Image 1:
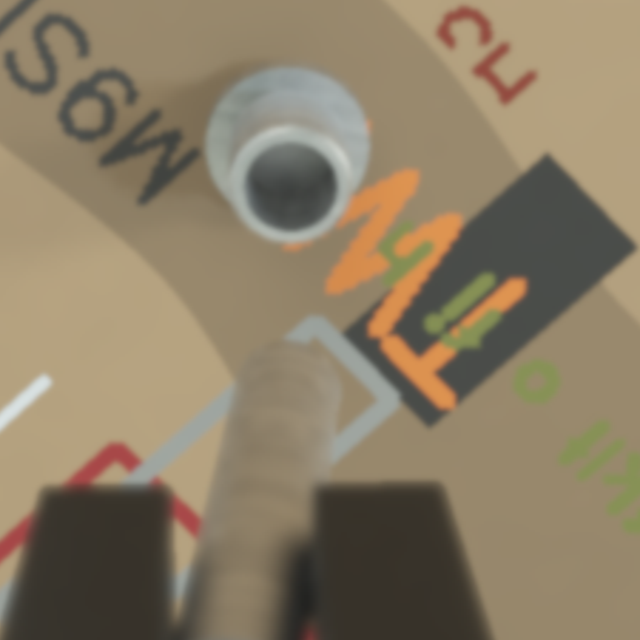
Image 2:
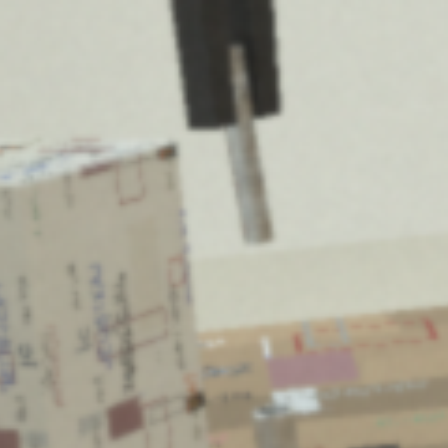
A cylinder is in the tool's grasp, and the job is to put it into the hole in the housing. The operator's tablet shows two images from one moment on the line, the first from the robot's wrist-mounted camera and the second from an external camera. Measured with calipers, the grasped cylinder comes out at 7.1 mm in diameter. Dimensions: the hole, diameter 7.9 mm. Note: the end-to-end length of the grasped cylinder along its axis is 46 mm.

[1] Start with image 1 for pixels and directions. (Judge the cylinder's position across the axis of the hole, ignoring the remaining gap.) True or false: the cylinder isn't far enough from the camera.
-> False

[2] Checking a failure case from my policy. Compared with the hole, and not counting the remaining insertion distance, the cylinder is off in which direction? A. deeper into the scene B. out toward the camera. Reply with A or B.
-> A

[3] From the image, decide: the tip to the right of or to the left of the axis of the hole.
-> Left

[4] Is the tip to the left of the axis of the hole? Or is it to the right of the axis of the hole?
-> Left

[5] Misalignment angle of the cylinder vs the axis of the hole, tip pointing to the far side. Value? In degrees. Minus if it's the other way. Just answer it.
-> 1

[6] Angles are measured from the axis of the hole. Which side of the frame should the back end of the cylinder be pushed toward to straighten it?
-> Right

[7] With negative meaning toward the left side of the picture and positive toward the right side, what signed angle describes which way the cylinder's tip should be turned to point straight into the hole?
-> -5°
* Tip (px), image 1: [287, 389]
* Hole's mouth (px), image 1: [290, 187]
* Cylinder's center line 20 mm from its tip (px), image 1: [266, 505]
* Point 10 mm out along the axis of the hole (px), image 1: [293, 223]
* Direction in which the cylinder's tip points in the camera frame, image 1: [0.10, -0.21, 0.97]
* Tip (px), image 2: [259, 240]
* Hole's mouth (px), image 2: [273, 409]
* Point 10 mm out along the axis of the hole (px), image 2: [269, 368]
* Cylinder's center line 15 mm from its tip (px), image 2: [248, 178]
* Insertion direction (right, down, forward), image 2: [0.09, 0.98, 0.16]
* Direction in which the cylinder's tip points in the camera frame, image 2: [0.16, 0.96, 0.22]
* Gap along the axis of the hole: 40.9 mm
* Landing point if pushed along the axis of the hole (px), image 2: [276, 411]
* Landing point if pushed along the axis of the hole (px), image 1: [276, 210]

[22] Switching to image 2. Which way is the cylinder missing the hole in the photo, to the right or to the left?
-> It's missing it to the right.

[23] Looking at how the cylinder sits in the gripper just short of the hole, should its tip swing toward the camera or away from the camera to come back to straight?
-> Its tip should swing 3° toward the camera.

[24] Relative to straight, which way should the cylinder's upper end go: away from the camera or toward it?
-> Its upper end should go away from the camera.
